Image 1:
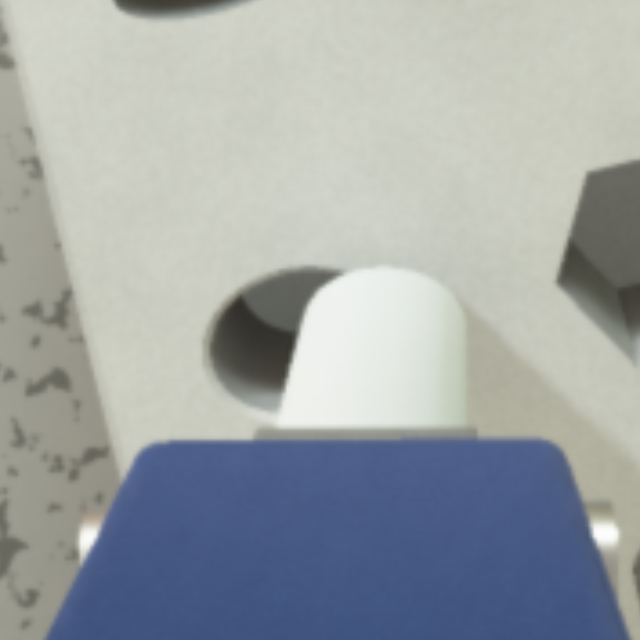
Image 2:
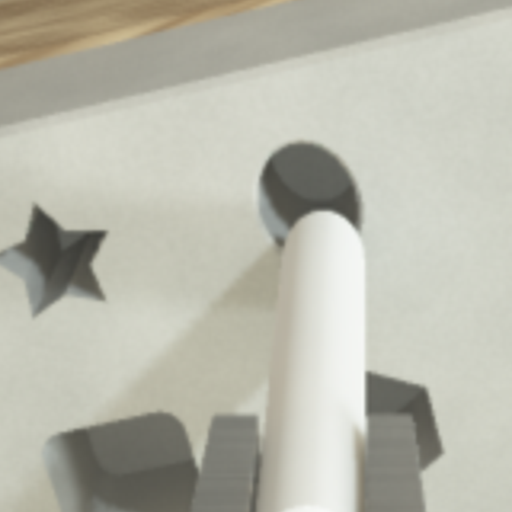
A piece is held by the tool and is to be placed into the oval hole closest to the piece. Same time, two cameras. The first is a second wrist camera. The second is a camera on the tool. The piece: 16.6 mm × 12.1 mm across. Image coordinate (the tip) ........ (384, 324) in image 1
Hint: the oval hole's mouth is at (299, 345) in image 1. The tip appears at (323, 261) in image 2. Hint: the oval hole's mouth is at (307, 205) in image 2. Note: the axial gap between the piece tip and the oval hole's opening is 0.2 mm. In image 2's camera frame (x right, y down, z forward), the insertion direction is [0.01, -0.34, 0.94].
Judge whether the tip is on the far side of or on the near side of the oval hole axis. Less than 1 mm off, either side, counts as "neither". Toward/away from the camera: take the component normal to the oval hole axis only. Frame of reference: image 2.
far side
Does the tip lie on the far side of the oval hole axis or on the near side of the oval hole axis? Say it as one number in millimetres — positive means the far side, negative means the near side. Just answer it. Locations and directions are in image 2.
8.5
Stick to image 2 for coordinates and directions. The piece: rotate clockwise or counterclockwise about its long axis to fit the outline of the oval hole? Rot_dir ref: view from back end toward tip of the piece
counterclockwise
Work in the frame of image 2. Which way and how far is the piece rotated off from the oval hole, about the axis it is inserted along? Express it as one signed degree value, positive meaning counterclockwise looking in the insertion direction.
-13.8°
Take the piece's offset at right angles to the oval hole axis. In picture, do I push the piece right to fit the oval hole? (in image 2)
No
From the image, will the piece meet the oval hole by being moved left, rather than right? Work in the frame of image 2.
Yes
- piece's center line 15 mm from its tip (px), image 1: (378, 374)
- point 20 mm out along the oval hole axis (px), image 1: (281, 417)
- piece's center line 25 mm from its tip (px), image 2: (319, 335)
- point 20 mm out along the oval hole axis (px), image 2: (302, 258)
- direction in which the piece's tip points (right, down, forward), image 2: [0.00, -0.34, 0.94]
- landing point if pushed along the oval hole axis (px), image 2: (323, 260)
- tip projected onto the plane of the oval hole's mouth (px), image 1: (385, 323)
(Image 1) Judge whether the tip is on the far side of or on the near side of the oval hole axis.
near side
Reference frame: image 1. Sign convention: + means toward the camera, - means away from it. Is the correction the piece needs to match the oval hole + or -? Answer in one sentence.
The correction is -.
